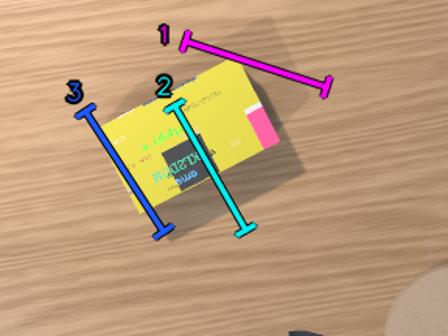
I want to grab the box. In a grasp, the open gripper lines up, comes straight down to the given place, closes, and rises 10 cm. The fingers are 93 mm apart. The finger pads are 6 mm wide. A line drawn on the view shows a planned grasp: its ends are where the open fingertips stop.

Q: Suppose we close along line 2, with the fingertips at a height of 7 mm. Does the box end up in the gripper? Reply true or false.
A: false
